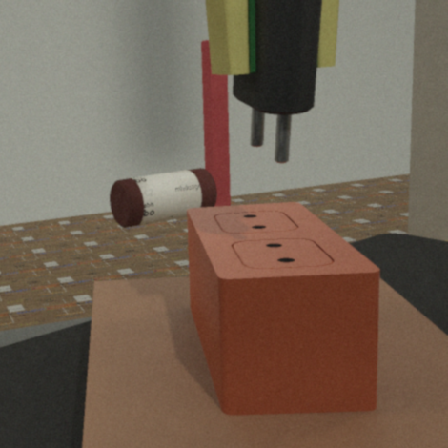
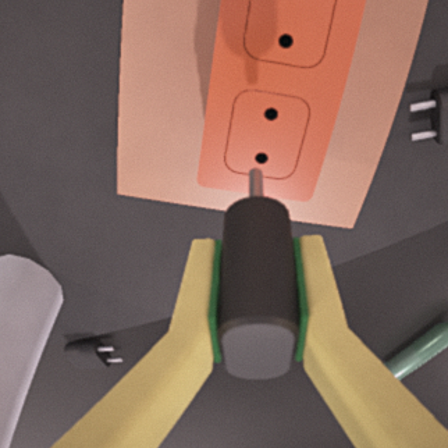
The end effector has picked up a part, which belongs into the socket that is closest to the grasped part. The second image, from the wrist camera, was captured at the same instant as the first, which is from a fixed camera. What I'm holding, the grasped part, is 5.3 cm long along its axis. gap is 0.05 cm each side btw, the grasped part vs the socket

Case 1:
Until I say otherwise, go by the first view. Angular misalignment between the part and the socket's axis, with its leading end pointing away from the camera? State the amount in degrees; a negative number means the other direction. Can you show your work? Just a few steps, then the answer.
If it were straight, the part would be seen about 82° from end-on
It's seen about 73° from end-on
Its tail end leans 82 - 73 = 9° closer to the camera, so its leading end points farther from the camera
Answer: 9
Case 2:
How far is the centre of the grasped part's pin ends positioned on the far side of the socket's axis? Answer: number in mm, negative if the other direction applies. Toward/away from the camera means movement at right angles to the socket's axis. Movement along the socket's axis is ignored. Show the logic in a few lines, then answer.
The first view: leading end at [268, 153], socket at [279, 252]
The second view: leading end at [256, 195], socket at [266, 136]
Let g be the gap along the axis, d the offset away from the first view's camera, and s the offset to the right in the first view
s ≈ -3.3 mm
In the first view it looks 32.2 mm out along the axis: 0.96 g + 0.27 d = 32.2
In the second view it looks 17.7 mm out along the axis: 0.46 g - 0.79 d + 0.42 s = 17.7
Solving: g = 34.7 mm, d = -4.0 mm
Answer: -4.0
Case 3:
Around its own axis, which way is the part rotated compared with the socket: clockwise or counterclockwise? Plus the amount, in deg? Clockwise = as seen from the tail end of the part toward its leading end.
13 degrees counterclockwise
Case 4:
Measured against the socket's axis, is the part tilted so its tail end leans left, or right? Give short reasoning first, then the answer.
Leading end at [268, 153]
30 mm back along its center line: [273, 60]
If it were straight, that would be at [267, 58]
The difference has a component of 6.4 px right
At about 3.35 px/mm, that's 6.4 / 3.35 = 1.9 mm
Its tail end leans asin(1.9 / 30) = 4° that way, so its leading end points left
Answer: right
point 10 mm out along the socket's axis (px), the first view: [279, 223]
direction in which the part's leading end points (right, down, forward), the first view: [0.06, 0.92, 0.38]
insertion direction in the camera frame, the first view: [0.08, 0.97, 0.23]
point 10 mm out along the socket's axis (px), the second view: [267, 149]
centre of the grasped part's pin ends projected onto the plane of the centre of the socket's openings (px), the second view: [254, 143]
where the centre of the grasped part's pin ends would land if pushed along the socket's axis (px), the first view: [269, 255]
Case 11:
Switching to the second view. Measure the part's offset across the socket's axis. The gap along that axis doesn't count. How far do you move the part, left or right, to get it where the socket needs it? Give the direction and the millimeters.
4.8 mm right
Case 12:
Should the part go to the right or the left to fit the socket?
It should go to the right.
